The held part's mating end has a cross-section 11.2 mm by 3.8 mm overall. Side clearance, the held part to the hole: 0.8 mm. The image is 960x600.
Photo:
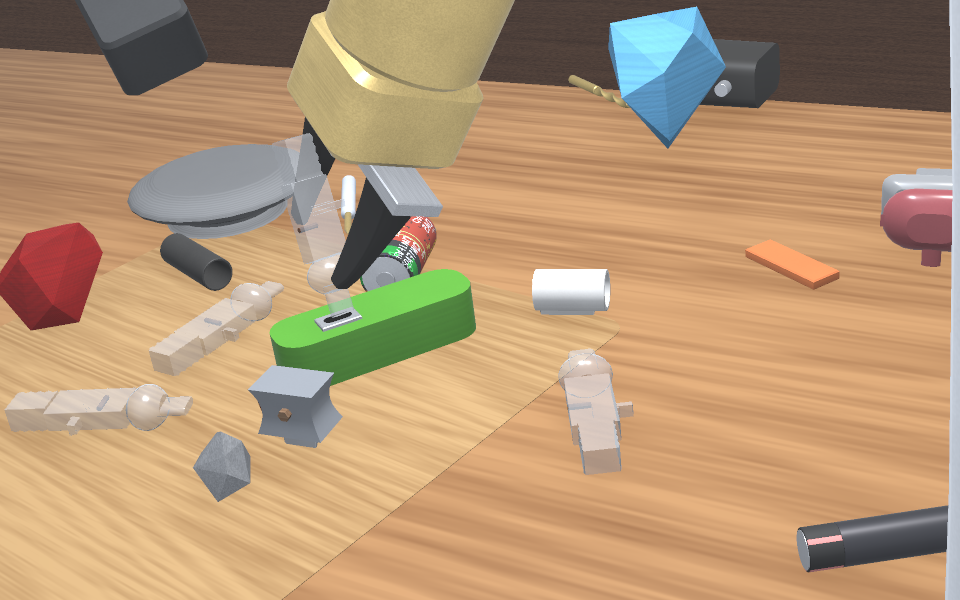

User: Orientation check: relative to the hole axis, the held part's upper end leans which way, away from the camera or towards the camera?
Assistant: Away
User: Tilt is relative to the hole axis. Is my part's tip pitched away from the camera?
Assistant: No.
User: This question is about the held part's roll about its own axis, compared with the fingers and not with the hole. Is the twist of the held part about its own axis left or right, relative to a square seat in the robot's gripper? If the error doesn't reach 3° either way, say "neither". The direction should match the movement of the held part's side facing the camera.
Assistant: Right
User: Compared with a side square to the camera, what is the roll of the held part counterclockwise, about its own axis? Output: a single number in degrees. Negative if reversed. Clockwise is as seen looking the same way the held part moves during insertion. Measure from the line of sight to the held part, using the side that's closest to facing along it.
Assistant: 31.9
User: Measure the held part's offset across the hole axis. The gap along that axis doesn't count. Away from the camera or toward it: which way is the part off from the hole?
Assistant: toward
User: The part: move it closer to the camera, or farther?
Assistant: Farther
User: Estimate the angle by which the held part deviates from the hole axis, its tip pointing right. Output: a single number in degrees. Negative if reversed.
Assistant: 5.7
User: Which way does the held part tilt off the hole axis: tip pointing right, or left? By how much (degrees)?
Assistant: Right, 5.7°
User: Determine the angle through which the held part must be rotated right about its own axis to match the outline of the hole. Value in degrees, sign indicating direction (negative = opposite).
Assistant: -17.1
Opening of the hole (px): [337, 317]
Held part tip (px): [343, 313]
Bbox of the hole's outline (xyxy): [323, 311, 351, 322]
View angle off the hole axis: 62.5°
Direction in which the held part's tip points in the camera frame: [0.27, 0.95, 0.14]
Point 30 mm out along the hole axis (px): [325, 254]
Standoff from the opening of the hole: 2 mm
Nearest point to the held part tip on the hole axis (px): [336, 312]
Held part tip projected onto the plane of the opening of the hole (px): [343, 318]
